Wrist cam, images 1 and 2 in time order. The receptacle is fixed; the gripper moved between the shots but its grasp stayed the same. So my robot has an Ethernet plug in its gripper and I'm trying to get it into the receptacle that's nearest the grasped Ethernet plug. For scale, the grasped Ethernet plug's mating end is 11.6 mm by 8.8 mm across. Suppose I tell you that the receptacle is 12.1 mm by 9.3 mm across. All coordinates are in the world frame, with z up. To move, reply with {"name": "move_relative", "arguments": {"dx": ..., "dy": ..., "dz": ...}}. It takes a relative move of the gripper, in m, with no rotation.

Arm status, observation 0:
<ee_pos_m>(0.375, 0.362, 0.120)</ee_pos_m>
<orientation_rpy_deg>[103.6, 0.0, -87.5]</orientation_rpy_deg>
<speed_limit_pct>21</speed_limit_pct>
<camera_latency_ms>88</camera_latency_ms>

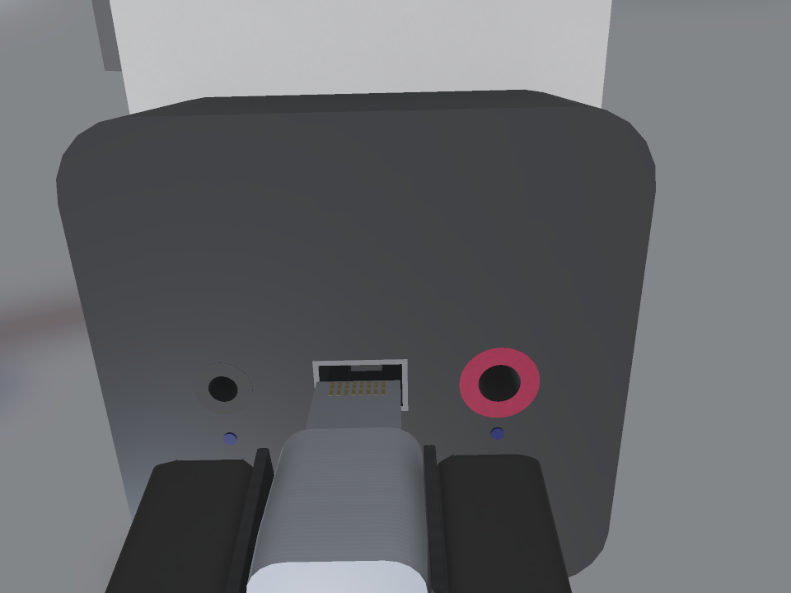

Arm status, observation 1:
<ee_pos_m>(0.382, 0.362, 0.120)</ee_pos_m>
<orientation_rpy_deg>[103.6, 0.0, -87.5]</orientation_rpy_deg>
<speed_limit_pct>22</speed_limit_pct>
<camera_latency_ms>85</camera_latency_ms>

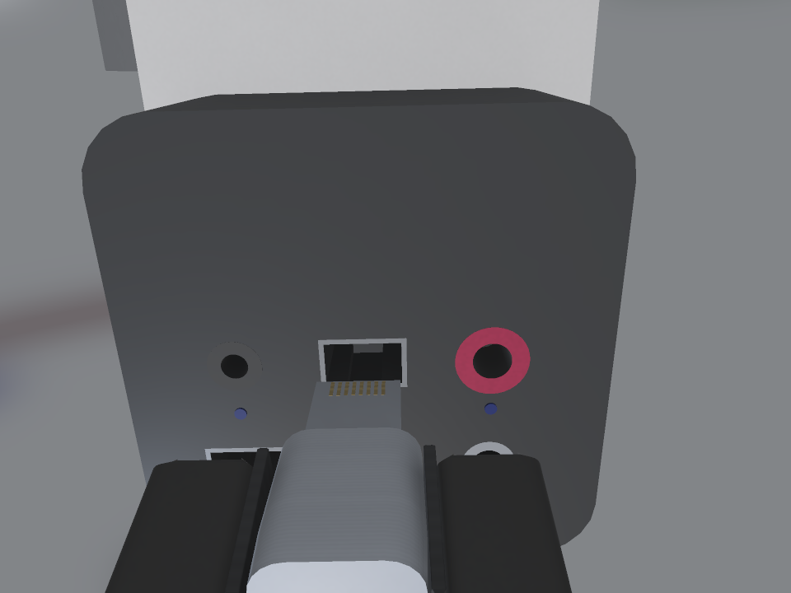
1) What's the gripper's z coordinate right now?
0.120 m
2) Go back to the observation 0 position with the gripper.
{"name": "move_relative", "arguments": {"dx": -0.007, "dy": 0.000, "dz": 0.000}}
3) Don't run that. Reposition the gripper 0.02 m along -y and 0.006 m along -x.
{"name": "move_relative", "arguments": {"dx": -0.006, "dy": -0.020, "dz": 0.000}}
